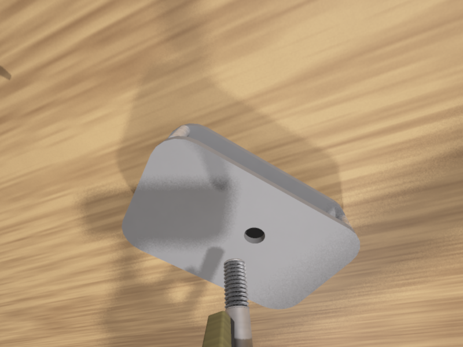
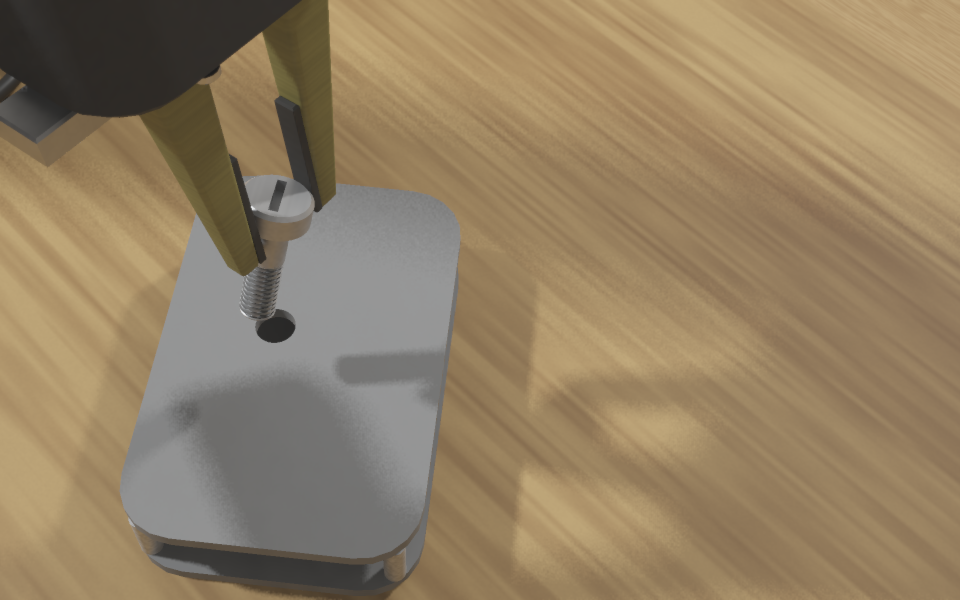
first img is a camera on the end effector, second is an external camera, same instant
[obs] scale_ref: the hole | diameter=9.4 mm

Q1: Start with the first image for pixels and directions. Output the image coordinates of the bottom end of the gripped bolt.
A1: [234, 263]

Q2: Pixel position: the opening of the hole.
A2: [254, 235]

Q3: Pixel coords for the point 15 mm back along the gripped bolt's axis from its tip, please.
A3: [237, 309]

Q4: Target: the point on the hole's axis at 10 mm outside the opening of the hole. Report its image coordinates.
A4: [254, 252]

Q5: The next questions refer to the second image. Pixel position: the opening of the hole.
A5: [275, 325]

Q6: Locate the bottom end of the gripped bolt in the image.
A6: [257, 309]

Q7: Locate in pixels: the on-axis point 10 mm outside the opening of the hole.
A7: [271, 302]

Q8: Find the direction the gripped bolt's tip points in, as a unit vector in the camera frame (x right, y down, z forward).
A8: [-0.24, 0.73, 0.64]

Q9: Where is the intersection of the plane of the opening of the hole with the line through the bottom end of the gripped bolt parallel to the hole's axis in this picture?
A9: [266, 357]

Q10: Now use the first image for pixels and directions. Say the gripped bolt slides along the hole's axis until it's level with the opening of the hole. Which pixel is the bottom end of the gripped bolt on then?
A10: [238, 226]

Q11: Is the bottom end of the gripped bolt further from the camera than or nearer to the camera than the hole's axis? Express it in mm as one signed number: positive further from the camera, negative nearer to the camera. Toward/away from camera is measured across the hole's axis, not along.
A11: -5

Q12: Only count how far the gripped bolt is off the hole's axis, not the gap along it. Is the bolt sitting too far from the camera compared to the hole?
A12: No

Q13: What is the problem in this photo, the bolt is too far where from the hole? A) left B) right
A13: A

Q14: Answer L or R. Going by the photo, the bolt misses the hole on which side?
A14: L

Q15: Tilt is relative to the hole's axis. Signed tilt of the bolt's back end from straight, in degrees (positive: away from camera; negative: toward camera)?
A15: +17°

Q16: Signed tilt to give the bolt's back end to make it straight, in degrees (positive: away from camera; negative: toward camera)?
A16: -17°

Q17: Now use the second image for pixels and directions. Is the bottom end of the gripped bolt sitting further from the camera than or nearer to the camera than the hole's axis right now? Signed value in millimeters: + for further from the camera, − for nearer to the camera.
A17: -8

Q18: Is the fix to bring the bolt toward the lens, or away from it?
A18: Away from the lens, 8 mm.

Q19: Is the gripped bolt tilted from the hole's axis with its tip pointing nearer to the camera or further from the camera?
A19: nearer

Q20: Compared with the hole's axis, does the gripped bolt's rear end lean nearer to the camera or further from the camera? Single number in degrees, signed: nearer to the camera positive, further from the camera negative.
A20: -11
